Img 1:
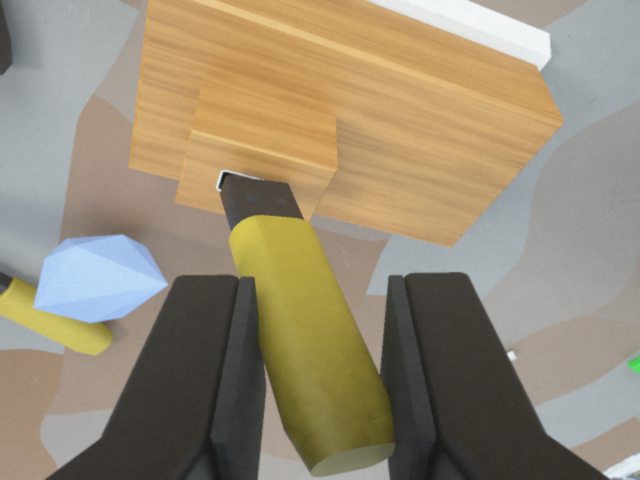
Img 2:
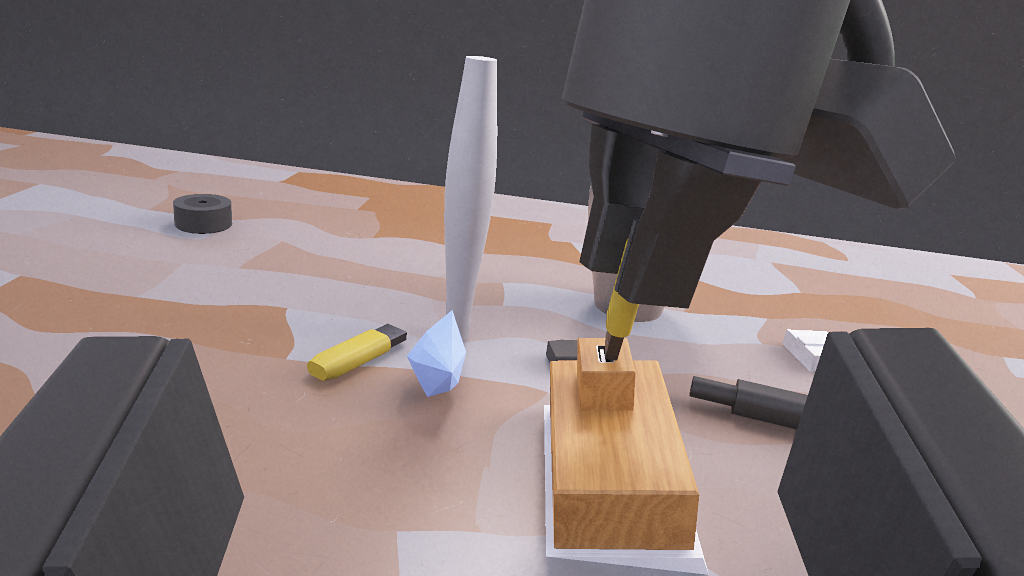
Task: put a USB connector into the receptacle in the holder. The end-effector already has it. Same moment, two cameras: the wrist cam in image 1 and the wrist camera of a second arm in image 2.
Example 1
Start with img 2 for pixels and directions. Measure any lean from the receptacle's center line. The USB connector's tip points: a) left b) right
a

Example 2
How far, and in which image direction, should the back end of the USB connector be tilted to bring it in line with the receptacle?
10.1° to the left

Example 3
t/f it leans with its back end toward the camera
true

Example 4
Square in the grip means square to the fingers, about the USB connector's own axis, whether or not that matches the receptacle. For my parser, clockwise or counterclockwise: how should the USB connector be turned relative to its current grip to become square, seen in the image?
counterclockwise

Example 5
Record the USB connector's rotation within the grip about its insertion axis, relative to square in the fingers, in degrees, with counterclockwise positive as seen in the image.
-24.5°

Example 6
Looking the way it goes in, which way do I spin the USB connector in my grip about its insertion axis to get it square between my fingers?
Counterclockwise

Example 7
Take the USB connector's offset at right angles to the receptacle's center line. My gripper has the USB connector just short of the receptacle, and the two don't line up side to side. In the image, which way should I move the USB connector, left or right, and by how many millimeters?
Left, 2.0 mm

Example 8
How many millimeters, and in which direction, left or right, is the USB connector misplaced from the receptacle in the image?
2.0 mm, right

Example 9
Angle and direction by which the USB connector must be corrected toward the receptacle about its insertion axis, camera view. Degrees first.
3.8° counterclockwise
